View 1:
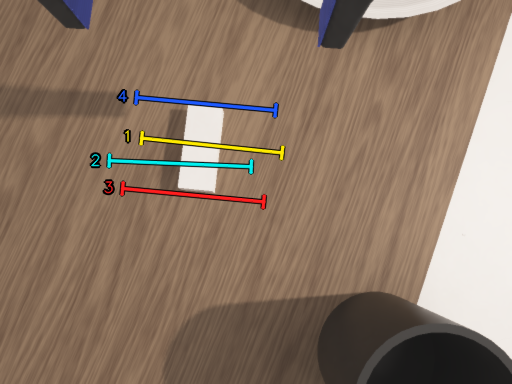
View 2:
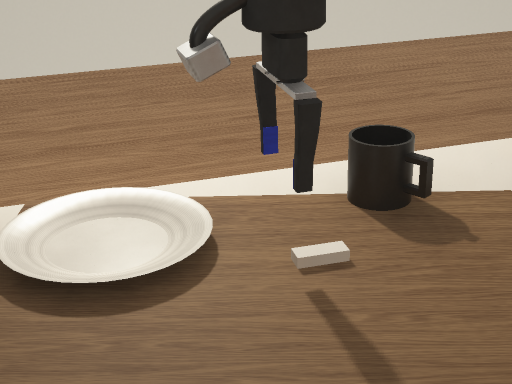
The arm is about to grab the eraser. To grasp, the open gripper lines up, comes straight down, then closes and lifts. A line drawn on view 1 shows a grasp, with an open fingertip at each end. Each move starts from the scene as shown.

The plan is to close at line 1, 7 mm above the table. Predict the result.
It's held firmly, and lifts cleanly.

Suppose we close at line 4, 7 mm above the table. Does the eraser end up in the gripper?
Yes.

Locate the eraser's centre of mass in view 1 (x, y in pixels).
[201, 148]
